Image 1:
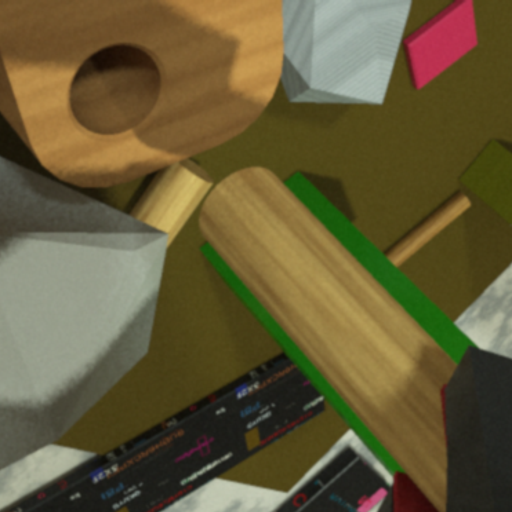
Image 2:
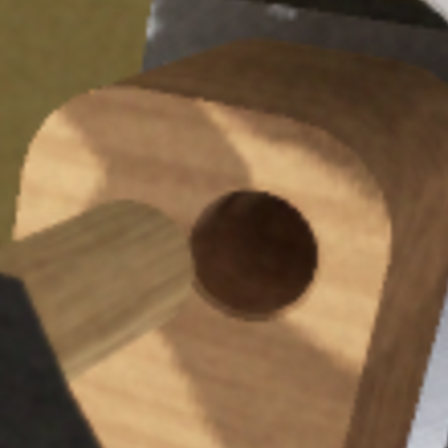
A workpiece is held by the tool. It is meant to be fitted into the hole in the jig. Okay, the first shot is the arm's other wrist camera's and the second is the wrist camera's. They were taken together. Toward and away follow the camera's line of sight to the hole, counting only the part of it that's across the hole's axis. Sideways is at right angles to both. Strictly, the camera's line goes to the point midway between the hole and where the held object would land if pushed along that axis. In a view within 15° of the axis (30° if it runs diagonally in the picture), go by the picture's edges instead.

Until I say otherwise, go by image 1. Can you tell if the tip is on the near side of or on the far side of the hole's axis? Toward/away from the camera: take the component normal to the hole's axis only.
Far side
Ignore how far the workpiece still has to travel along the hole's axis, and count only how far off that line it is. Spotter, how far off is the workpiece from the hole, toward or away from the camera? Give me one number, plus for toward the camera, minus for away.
-5.2 mm
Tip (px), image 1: (240, 206)
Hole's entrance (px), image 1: (118, 94)
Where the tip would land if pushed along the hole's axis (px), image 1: (149, 109)
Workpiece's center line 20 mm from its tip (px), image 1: (334, 310)
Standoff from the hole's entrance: 23.3 mm
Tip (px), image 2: (127, 265)
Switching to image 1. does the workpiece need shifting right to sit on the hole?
no
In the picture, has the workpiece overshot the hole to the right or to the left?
It has overshot to the right.
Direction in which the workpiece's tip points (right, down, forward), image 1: [-0.61, -0.68, 0.40]
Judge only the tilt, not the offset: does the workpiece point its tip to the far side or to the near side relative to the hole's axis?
Near side
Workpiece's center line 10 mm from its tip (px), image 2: (79, 291)
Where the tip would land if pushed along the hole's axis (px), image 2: (220, 208)
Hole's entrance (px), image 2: (249, 253)
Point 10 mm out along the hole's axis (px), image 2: (214, 279)
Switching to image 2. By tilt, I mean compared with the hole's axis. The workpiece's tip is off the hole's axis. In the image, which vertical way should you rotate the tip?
Up
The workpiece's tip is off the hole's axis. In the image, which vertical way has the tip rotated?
Down
